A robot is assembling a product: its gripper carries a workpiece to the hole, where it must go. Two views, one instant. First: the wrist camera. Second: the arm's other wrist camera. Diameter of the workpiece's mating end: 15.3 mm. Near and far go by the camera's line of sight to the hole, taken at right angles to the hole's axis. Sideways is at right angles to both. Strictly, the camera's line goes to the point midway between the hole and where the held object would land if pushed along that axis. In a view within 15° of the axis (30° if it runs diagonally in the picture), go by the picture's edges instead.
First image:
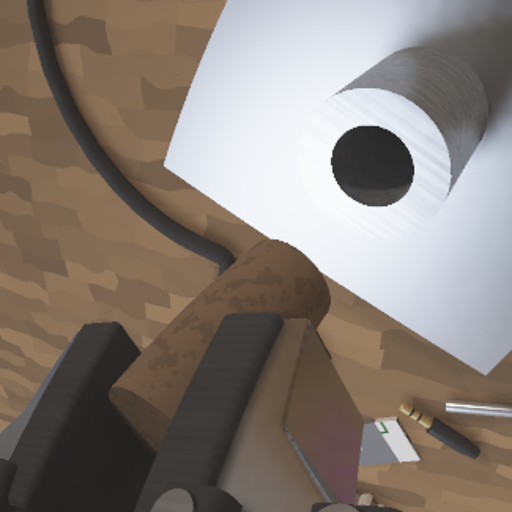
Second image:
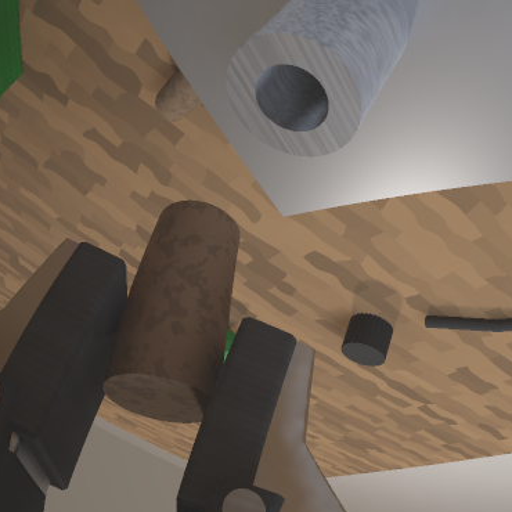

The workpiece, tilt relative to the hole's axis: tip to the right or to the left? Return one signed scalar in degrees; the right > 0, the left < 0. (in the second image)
-12

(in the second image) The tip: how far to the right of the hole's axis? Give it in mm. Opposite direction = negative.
-1.0

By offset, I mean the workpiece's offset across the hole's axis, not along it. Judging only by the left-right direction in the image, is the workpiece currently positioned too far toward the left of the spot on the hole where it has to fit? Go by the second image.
Yes

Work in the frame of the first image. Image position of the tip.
(289, 281)

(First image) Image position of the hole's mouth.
(371, 167)

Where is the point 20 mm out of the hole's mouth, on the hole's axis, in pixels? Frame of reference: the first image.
(325, 222)

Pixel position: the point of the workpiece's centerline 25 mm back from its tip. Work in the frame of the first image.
(172, 423)

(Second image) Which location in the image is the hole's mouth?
(291, 99)

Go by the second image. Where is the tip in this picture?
(199, 230)

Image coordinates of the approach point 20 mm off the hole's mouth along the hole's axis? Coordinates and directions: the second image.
(243, 168)

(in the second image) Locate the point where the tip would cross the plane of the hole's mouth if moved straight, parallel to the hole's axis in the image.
(287, 95)

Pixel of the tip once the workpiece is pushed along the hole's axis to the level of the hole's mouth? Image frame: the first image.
(376, 169)
